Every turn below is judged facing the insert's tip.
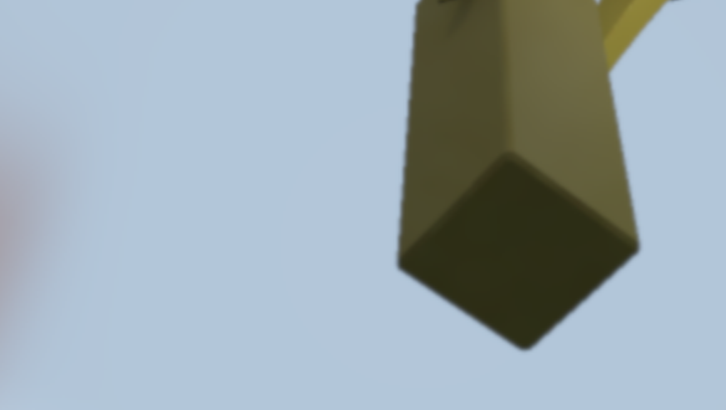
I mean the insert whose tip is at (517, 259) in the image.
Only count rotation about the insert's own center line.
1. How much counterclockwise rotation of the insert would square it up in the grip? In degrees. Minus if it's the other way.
-19
